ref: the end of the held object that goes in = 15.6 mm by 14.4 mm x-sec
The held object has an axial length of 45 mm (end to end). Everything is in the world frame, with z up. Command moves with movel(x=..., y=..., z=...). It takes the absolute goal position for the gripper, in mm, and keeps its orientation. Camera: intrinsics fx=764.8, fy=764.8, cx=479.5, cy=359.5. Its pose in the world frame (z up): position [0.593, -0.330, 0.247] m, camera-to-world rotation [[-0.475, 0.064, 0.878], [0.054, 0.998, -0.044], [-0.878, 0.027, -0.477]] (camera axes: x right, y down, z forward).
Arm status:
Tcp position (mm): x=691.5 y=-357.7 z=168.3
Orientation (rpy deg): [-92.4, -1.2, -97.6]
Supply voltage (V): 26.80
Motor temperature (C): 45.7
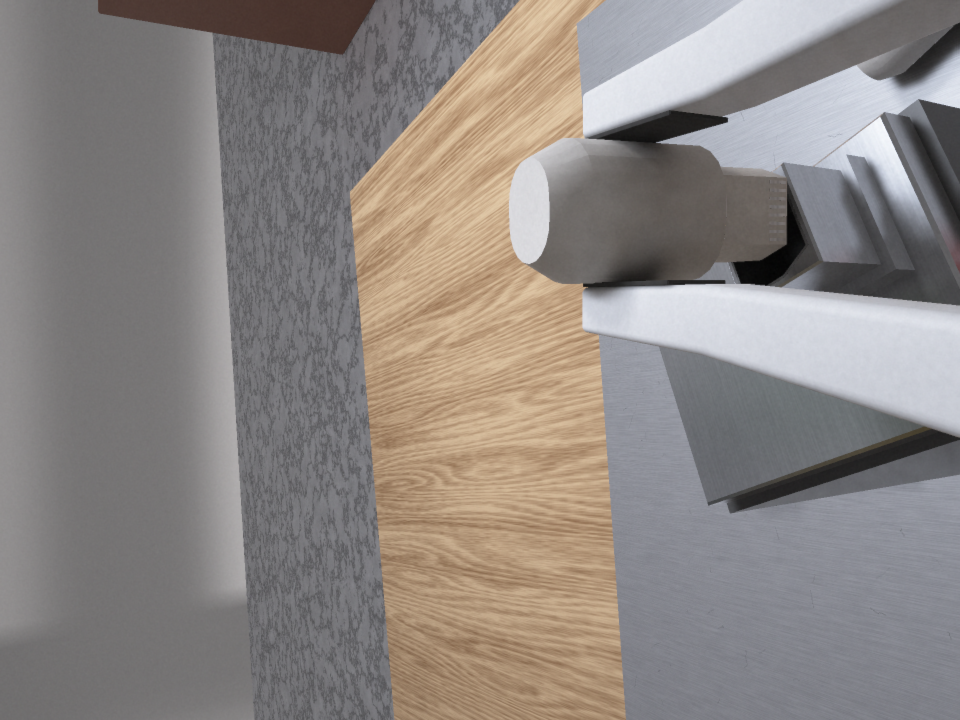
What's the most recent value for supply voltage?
26.80 V

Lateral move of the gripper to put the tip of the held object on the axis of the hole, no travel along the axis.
movel(x=691.6, y=-353.7, z=168.3)
